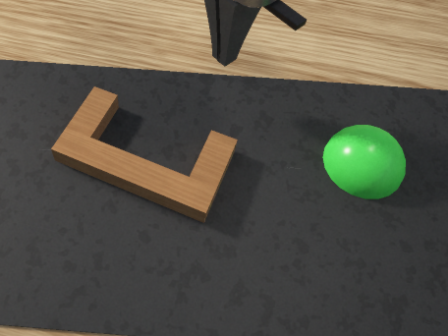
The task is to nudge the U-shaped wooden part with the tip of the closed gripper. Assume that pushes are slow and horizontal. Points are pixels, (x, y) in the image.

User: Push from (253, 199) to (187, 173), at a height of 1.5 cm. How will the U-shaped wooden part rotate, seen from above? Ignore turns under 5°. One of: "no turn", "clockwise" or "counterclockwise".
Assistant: no turn
